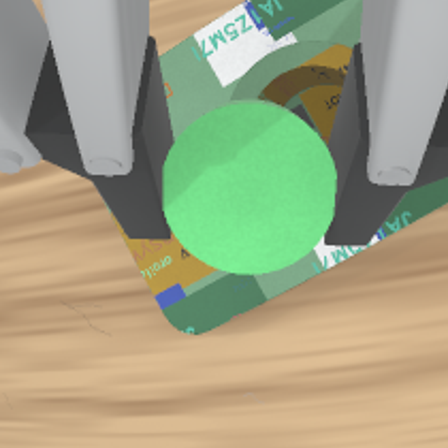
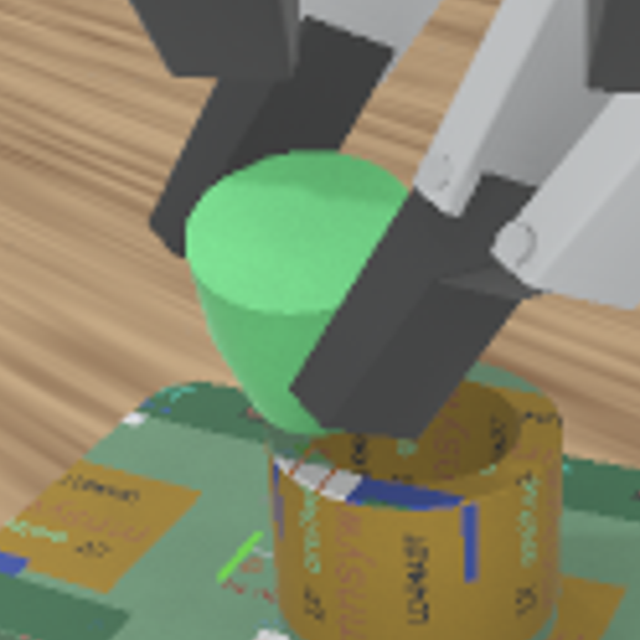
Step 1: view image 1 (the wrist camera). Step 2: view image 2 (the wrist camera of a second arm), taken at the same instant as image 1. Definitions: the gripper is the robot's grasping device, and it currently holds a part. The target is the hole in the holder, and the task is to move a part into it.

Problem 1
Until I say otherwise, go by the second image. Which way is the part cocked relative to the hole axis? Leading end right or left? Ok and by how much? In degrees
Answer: right, 3 degrees

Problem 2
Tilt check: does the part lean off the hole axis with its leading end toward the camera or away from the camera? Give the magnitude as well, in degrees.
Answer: away, 19 degrees

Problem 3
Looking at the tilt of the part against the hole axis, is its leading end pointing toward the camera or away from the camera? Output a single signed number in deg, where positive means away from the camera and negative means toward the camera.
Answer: +19

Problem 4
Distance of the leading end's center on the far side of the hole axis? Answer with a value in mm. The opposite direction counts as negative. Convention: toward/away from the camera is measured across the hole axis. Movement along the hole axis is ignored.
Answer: +7

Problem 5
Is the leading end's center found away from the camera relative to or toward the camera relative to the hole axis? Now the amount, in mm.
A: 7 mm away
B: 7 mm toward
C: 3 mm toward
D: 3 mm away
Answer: A
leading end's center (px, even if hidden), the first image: [250, 157]
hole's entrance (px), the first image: [312, 130]
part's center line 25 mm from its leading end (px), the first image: [249, 187]
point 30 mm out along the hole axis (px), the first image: [288, 117]
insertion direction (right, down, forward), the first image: [0.23, -0.06, 0.97]
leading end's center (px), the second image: [323, 376]
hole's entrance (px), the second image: [414, 425]
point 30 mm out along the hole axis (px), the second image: [411, 226]
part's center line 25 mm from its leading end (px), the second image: [304, 247]
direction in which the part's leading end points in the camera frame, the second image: [0.04, 0.81, 0.58]
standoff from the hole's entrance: 4 mm
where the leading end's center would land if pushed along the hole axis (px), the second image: [324, 401]
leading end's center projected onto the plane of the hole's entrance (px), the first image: [254, 158]

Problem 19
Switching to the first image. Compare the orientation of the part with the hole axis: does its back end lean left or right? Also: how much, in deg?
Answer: right, 13 degrees

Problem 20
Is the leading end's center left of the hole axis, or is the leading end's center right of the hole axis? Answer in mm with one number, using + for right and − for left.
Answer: -13

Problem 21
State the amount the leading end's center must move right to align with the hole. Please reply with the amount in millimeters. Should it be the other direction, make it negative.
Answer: +13
